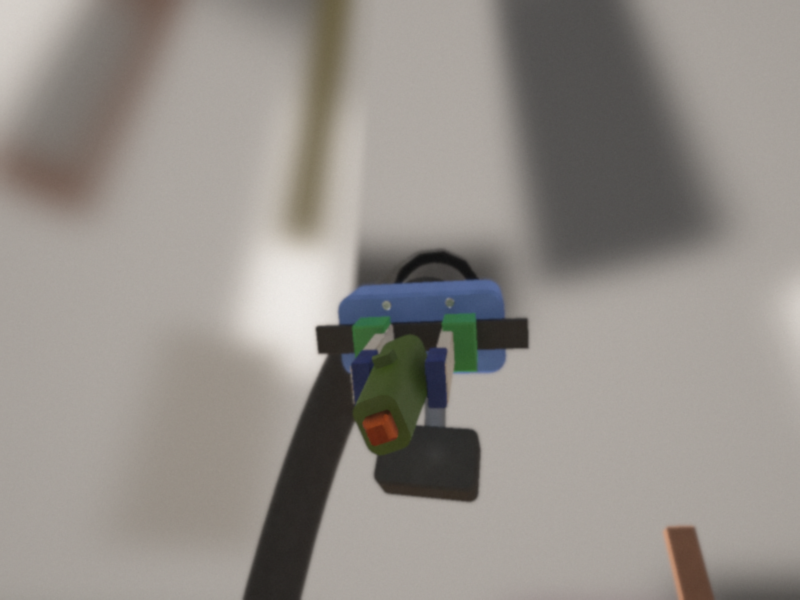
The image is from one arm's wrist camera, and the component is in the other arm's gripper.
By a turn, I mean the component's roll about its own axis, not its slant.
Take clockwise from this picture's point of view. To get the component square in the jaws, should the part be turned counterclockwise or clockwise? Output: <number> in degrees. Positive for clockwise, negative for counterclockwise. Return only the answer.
19
